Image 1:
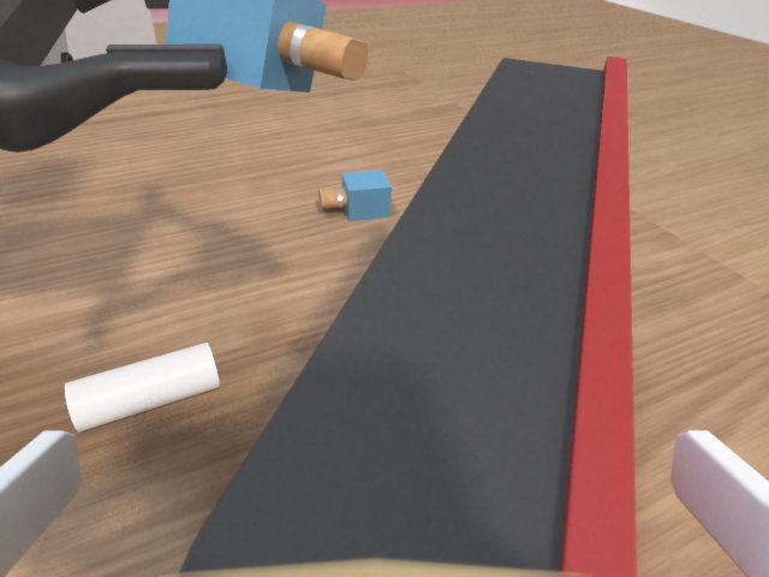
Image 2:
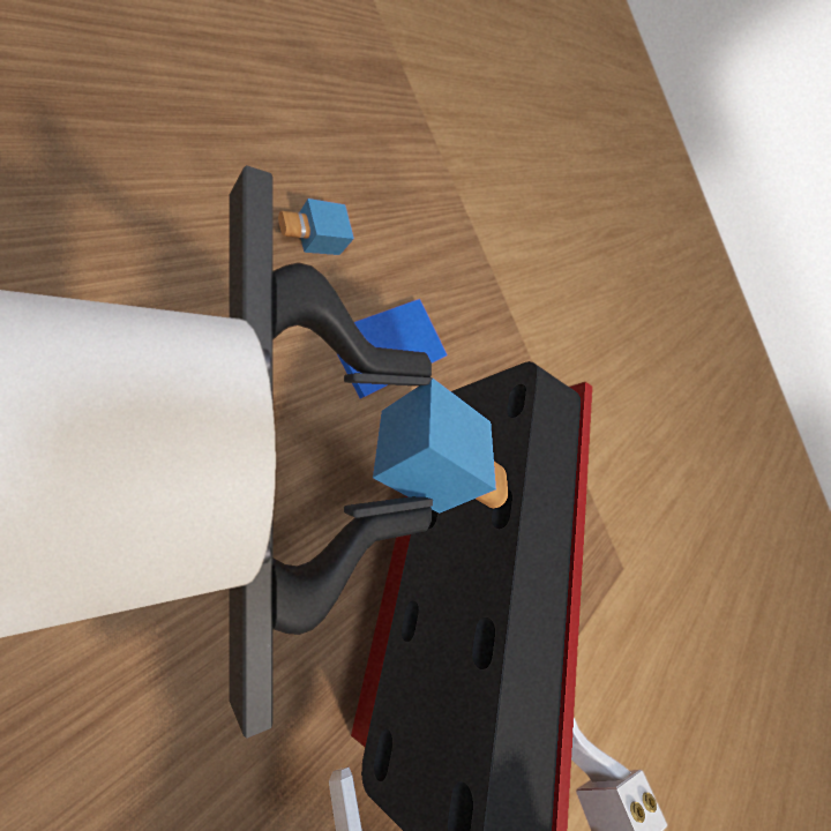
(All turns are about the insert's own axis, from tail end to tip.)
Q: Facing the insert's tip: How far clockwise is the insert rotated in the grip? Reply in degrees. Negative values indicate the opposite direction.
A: 30

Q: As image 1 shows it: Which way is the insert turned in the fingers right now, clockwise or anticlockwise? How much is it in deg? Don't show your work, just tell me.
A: clockwise, 30°

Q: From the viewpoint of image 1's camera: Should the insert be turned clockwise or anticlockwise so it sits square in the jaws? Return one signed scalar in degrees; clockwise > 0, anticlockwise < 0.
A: -30
